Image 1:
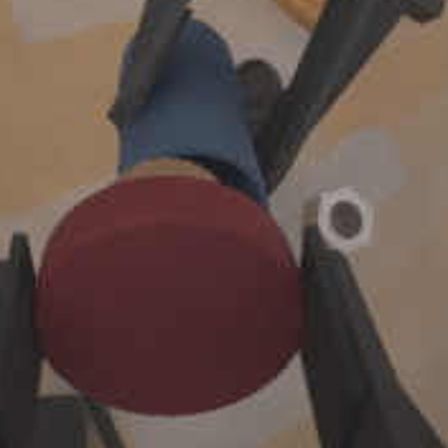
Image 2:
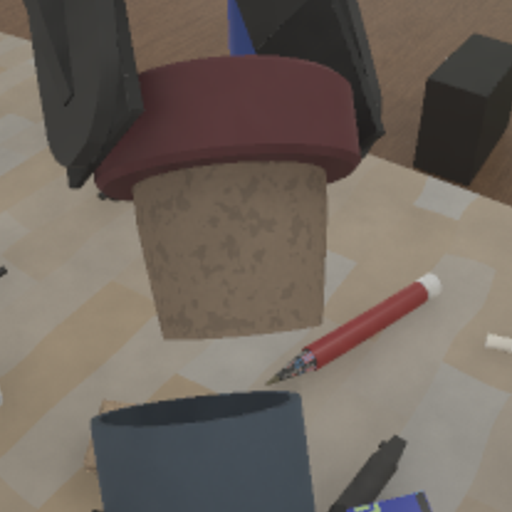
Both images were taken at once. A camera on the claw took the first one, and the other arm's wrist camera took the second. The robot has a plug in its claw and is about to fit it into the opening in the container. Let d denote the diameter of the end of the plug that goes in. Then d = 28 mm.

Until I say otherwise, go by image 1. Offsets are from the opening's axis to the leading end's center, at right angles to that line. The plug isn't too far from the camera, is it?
No, it isn't.
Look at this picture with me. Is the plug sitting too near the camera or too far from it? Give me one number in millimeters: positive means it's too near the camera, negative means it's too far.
+7.8 mm
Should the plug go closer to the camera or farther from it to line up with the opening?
Farther
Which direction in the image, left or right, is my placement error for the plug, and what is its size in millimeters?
Left, 4.8 mm
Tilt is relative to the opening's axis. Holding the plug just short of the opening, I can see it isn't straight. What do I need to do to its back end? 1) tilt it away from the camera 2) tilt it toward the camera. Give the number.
1
